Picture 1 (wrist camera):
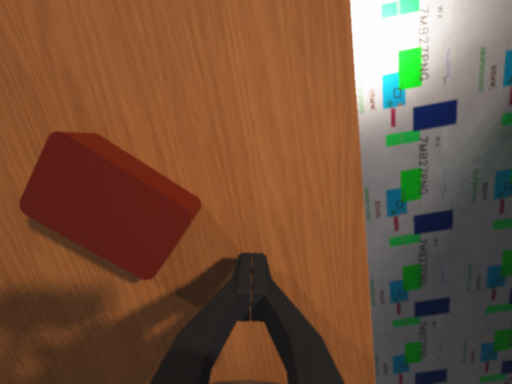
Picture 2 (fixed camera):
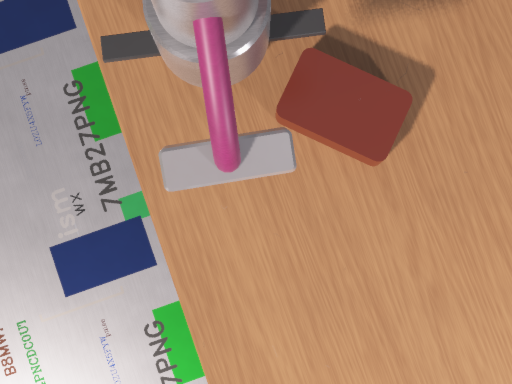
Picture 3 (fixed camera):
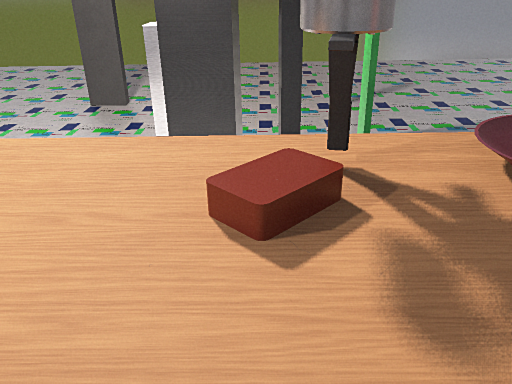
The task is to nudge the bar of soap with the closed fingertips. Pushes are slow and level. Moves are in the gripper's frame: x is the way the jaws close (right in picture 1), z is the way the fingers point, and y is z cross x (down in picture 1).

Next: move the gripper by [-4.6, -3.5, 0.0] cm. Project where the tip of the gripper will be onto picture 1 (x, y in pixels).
[177, 211]

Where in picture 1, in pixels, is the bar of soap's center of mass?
[119, 205]

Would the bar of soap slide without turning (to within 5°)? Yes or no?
No
